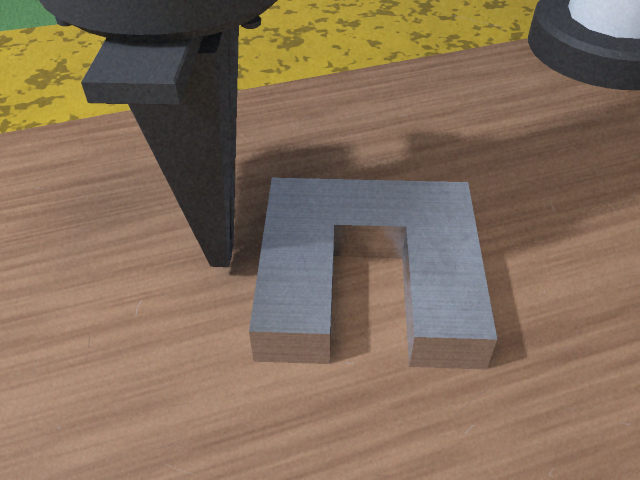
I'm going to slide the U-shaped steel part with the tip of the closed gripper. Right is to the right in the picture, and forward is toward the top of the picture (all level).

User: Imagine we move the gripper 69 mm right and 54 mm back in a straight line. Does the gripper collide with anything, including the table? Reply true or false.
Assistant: true
